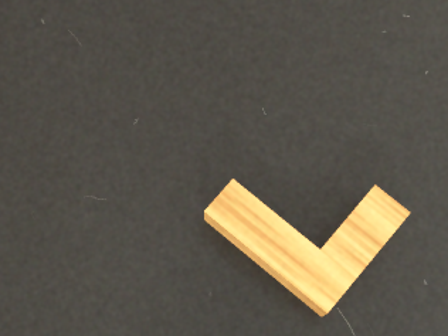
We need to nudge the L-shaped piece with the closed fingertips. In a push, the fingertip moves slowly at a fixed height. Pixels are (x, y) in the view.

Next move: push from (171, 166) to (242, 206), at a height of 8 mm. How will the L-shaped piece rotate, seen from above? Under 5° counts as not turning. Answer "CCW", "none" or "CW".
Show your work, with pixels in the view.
In the view, it goes mostly right.
The center of mass is at (307, 243).
The push's line passes through the center of mass.
Pushing right, through the center of mass, slides it with almost no turn.
Answer: none
